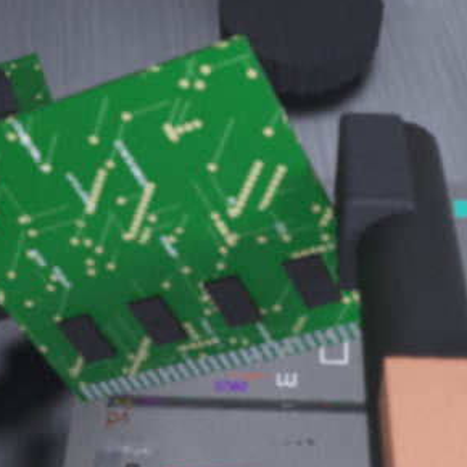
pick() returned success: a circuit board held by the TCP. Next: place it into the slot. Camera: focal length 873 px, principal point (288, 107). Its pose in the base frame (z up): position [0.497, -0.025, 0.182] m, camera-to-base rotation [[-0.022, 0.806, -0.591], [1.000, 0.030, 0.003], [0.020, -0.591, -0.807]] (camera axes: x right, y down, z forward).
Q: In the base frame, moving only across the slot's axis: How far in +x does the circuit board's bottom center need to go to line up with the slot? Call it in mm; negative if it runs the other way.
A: -2

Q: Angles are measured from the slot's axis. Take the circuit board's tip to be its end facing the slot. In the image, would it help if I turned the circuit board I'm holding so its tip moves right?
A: No

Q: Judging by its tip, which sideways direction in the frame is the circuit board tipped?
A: Right

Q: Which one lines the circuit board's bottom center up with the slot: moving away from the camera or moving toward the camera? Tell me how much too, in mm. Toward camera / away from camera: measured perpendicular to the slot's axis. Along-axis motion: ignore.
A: 1 mm away

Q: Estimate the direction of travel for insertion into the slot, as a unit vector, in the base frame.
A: [0.00, 0.00, -1.00]

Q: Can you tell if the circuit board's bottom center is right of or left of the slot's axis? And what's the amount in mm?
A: 6 mm left

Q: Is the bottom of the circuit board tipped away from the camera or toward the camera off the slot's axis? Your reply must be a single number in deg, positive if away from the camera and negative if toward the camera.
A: -25.0

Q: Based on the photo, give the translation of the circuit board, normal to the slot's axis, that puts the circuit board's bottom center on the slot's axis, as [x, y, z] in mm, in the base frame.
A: [-1.5, 5.4, 0.0]
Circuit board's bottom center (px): (230, 365)
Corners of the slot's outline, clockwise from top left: (109, 394), (415, 403), (416, 416), (107, 407)
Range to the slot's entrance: 18.3 cm
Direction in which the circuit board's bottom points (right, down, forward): [0.40, 0.78, 0.47]
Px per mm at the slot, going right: 5.0
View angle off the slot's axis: 17.4°
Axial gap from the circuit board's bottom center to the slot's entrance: 26 mm
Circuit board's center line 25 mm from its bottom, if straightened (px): (224, 307)
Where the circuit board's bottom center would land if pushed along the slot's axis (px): (234, 412)
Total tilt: 33.5°
